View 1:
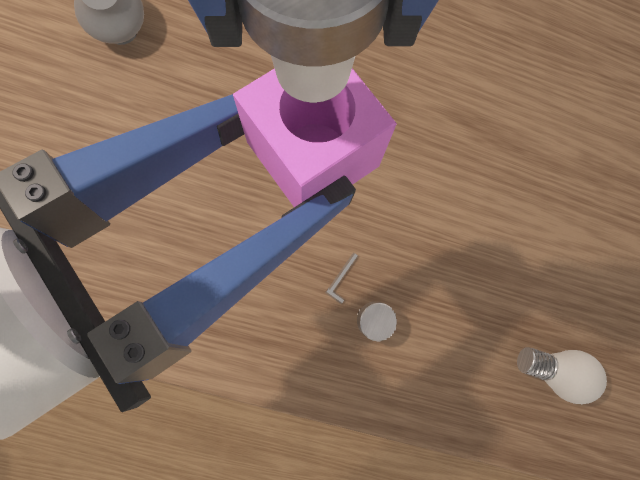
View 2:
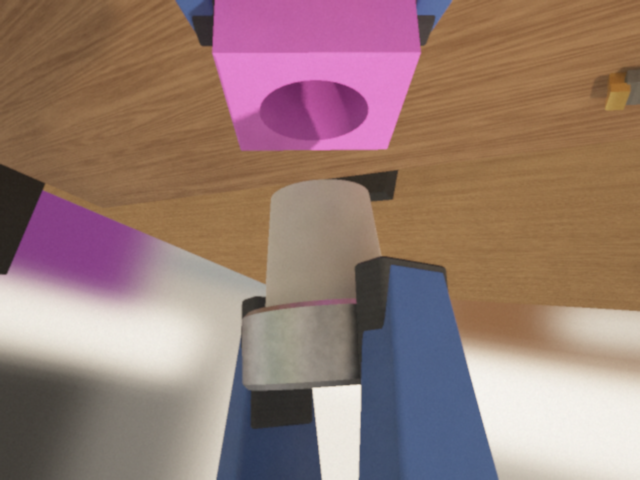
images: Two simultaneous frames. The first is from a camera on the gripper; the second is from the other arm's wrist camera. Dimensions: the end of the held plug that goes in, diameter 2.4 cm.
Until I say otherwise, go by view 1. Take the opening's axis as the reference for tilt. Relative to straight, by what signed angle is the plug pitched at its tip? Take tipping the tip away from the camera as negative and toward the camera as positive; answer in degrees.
+2°
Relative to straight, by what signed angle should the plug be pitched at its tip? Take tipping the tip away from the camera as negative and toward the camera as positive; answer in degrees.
-2°
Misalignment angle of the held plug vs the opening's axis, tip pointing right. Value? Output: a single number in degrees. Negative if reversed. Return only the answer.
1
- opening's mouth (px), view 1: (317, 107)
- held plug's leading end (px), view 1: (313, 69)
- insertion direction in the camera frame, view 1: [-0.03, 0.22, 0.98]
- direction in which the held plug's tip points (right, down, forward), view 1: [-0.02, 0.26, 0.97]
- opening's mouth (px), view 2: (314, 113)
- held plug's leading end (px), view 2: (319, 198)
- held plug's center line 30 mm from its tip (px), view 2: (329, 343)
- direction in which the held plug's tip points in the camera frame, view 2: [-0.06, -0.96, 0.27]
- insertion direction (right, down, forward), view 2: [-0.03, -0.96, 0.28]
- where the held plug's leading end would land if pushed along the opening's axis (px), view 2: (317, 109)
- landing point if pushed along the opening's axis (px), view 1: (312, 108)
